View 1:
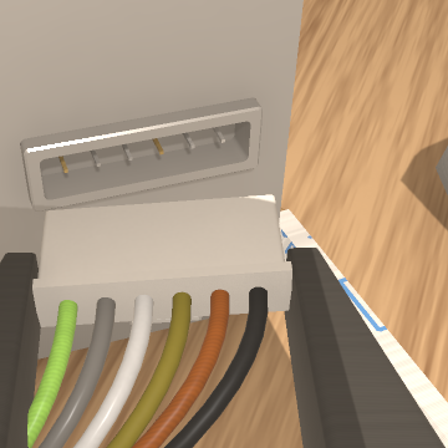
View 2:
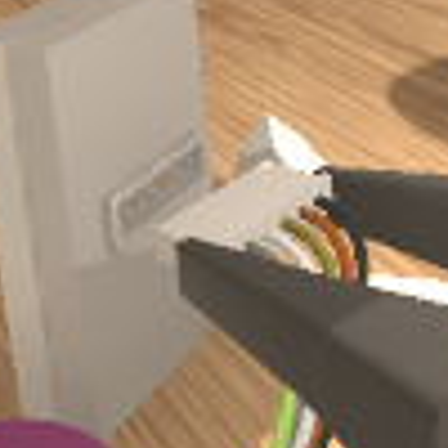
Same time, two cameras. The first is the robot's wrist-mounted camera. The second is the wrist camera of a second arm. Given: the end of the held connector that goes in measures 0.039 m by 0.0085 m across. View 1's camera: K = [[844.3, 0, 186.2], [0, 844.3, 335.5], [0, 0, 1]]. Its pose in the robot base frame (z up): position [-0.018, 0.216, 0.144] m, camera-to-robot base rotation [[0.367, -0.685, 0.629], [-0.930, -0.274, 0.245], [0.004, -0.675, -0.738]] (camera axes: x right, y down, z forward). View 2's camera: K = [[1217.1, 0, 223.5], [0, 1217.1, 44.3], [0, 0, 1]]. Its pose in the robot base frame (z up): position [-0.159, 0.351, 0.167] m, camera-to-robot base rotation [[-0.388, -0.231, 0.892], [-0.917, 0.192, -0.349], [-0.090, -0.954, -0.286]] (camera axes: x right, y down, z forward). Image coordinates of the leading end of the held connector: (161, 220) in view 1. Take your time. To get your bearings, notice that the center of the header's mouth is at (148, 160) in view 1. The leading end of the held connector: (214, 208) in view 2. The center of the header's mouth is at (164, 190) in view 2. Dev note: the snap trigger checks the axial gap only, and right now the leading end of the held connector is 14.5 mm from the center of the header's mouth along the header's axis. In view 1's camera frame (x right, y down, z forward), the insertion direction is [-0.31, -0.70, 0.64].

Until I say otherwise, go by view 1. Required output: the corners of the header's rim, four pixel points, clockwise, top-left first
(38, 160), (251, 120), (248, 160), (45, 201)
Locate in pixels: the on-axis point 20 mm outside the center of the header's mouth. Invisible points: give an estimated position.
(182, 228)
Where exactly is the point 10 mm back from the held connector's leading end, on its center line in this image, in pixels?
(162, 260)
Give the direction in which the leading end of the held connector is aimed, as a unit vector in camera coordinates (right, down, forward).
[-0.03, -0.75, 0.66]
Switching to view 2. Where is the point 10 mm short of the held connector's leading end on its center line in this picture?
(246, 219)
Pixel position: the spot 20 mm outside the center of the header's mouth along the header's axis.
(238, 199)
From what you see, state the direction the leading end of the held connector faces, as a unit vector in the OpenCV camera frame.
[-0.72, -0.15, 0.68]
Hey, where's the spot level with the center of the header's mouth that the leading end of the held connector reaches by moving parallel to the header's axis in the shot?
(160, 201)
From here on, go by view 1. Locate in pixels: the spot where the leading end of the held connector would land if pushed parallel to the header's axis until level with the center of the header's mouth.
(138, 172)
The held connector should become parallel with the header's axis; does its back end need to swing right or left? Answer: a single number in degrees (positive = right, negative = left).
16
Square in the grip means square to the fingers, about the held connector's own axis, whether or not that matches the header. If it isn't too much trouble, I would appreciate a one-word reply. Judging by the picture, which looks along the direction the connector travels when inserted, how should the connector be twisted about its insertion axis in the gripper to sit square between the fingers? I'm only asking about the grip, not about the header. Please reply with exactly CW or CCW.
CW
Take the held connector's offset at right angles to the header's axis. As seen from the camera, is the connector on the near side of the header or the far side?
far
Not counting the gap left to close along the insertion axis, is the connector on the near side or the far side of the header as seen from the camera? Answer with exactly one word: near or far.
far
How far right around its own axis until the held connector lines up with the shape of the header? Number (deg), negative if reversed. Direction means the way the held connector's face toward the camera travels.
4
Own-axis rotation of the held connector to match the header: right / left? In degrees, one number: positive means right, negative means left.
4
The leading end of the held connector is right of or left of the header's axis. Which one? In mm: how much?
2.7 mm left
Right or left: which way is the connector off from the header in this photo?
It's off to the left.
